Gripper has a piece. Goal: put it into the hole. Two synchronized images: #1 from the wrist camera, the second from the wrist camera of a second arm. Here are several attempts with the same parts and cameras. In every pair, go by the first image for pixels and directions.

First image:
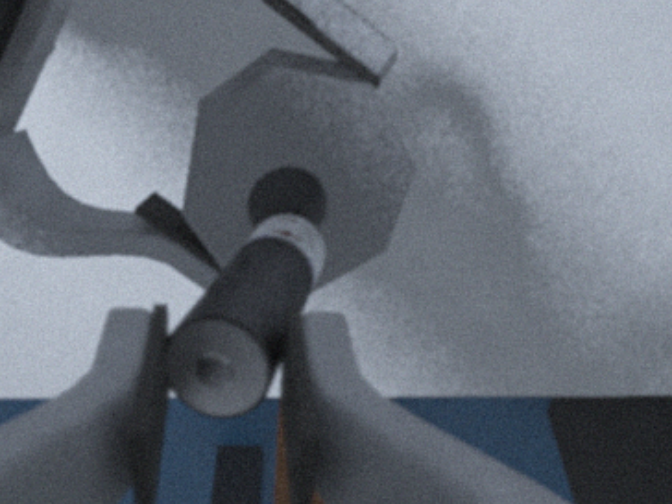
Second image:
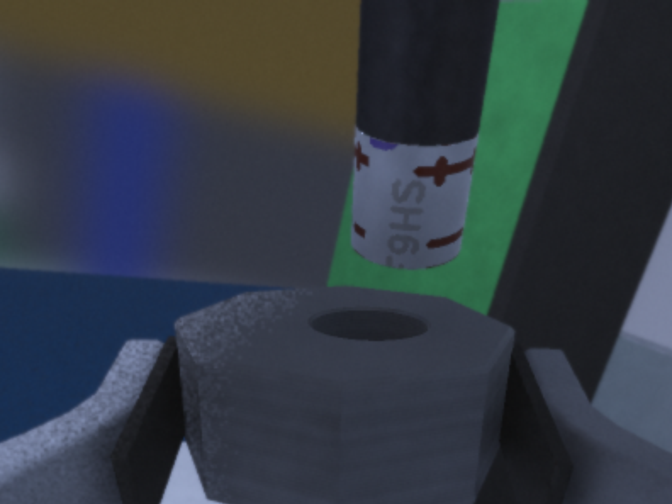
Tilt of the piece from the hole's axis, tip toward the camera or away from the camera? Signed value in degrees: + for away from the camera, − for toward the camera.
11.1

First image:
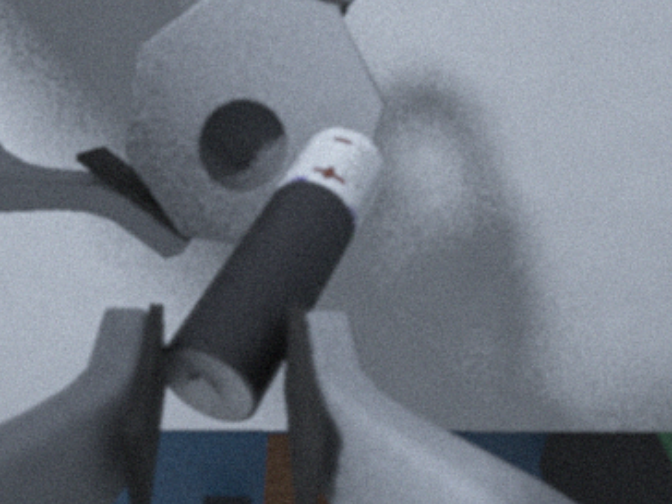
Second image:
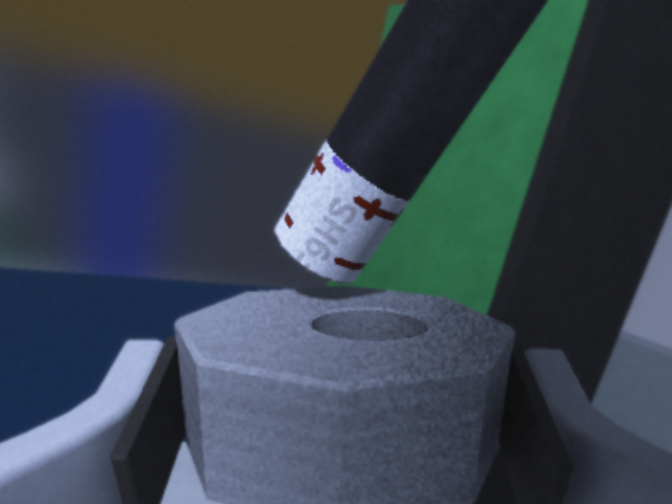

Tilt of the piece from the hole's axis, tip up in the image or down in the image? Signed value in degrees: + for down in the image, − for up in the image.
-19.4
